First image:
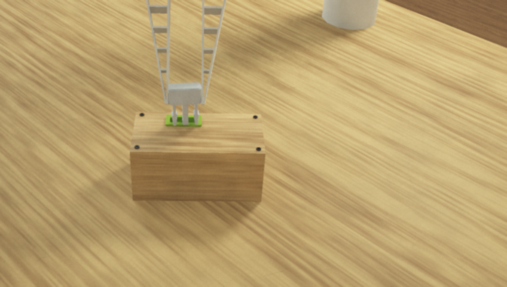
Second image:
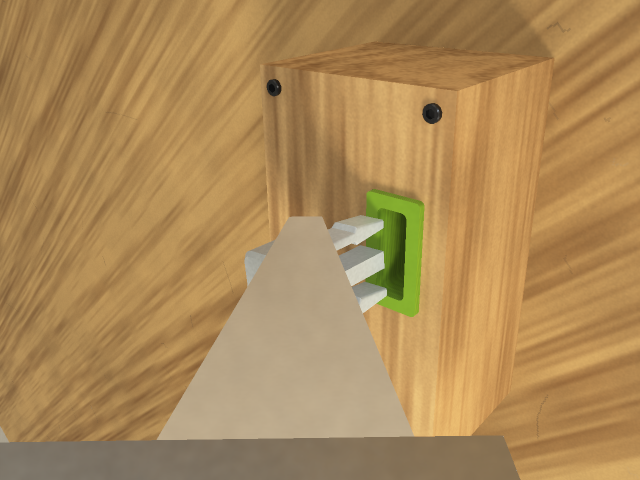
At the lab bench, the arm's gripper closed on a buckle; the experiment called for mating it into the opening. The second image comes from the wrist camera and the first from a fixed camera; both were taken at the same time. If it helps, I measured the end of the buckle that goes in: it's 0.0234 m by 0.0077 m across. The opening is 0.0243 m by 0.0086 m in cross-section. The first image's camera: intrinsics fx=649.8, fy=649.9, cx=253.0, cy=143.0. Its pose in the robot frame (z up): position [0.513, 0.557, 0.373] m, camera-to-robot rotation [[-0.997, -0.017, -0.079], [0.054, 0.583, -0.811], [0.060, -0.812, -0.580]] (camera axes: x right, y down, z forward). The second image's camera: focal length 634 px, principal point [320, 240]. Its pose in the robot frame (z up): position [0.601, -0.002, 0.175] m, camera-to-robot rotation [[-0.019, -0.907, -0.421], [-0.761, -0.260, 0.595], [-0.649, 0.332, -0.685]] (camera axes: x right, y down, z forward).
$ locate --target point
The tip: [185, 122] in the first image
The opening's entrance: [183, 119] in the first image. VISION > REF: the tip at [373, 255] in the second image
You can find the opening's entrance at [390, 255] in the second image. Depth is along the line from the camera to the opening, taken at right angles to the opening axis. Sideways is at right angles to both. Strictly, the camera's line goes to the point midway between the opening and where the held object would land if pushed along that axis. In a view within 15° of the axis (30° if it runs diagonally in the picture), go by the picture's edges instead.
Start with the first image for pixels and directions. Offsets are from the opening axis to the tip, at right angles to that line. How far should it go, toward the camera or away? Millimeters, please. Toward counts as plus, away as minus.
-5.1 mm

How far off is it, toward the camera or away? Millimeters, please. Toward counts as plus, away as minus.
+5.1 mm

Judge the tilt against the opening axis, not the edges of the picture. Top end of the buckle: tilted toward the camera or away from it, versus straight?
Toward

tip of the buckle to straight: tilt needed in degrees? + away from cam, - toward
-3°

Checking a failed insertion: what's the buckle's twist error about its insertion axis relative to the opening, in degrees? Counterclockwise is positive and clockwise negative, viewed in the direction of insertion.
5°

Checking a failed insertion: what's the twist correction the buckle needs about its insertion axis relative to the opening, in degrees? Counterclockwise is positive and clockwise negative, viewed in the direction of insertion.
-5°

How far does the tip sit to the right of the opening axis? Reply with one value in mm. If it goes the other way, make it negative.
+1.4

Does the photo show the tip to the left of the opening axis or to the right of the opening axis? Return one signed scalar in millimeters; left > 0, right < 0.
-1.4
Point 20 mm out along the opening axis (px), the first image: [183, 100]
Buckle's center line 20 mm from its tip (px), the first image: [185, 103]
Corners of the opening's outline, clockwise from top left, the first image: [170, 116], [197, 117], [197, 122], [169, 122]
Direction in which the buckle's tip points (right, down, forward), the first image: [-0.05, 0.78, 0.62]
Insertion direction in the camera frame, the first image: [-0.06, 0.81, 0.58]
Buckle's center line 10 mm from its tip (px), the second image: [348, 269]
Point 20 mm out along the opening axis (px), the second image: [341, 285]
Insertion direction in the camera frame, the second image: [0.65, -0.33, 0.69]
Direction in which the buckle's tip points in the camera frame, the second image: [0.68, -0.31, 0.66]
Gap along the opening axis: 0.5 mm
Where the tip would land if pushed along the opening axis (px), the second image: [374, 255]
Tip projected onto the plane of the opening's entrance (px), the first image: [185, 122]

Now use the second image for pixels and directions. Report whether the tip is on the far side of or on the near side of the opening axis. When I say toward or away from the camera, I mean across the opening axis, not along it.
Far side

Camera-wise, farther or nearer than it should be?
Farther
